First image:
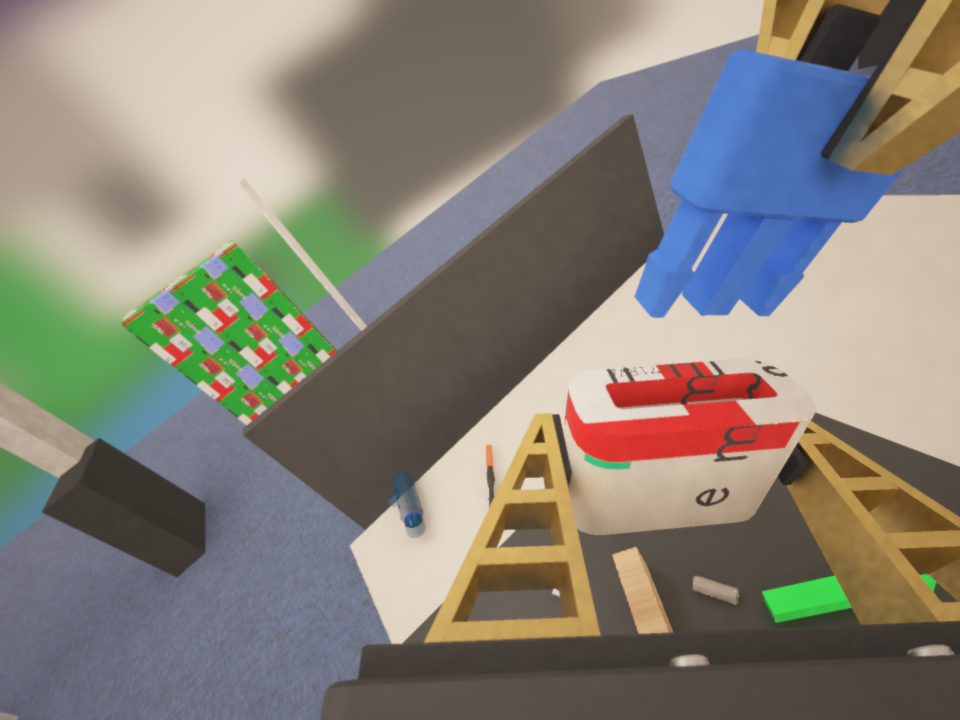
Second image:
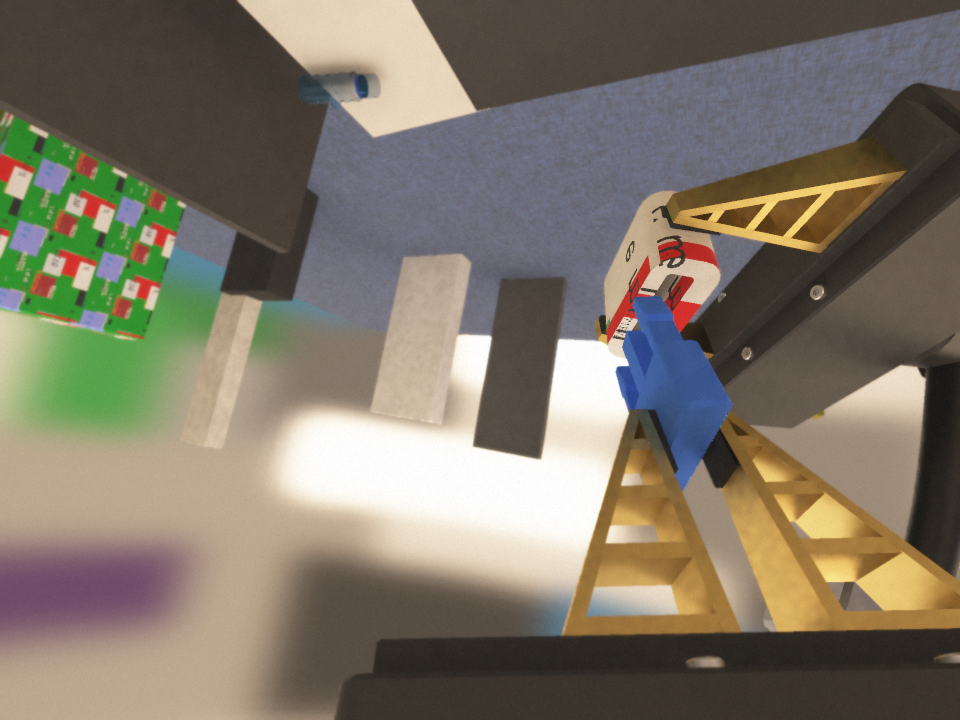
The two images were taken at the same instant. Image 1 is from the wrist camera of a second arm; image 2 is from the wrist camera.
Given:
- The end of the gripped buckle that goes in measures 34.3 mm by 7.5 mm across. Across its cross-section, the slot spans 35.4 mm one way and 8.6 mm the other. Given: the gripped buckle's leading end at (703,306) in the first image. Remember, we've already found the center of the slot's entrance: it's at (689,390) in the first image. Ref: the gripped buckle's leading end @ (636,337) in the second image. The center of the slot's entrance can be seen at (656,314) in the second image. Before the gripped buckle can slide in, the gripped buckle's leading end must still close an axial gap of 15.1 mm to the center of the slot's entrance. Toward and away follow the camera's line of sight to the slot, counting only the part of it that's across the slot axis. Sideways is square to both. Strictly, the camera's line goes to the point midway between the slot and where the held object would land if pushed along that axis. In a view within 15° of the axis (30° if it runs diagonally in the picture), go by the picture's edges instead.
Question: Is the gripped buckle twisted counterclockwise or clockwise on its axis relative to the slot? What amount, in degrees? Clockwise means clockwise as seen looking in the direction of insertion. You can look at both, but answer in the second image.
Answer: Counterclockwise, 9°
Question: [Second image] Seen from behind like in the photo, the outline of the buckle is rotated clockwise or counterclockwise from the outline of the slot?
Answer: counterclockwise
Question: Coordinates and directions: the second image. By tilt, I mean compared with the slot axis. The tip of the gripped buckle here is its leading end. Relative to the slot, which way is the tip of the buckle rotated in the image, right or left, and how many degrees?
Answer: Left, 11 degrees
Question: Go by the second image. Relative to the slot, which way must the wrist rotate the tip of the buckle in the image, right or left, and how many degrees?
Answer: Right, 11 degrees
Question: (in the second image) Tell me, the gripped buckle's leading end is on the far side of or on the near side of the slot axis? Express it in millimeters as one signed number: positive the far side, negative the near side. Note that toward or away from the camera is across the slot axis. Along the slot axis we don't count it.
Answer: -8
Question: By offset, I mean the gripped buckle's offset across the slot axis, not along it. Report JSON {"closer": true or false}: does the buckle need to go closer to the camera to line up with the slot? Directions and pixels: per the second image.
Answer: {"closer": false}
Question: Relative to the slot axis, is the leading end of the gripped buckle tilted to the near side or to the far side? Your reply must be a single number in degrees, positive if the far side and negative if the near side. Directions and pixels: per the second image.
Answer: 6
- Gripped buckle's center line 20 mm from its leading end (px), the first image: (759,217)
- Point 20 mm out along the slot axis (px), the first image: (717,309)
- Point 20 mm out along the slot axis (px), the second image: (663,362)
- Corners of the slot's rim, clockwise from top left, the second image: (668,273), (696,278), (646,348), (623,344)
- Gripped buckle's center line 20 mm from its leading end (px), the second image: (655,385)
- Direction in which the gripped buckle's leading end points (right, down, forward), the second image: [-0.01, -0.70, 0.72]
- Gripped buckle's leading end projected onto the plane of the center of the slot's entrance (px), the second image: (632,302)
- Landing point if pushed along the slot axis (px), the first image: (685,362)
